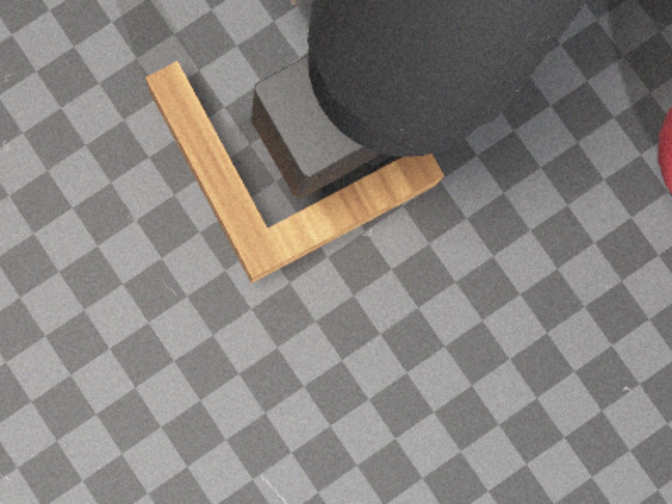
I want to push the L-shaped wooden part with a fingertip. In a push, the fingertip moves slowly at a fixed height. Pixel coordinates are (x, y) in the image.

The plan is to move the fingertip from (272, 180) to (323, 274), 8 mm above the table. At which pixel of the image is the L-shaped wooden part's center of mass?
(275, 188)

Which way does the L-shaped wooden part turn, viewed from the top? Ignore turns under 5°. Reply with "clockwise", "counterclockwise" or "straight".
straight
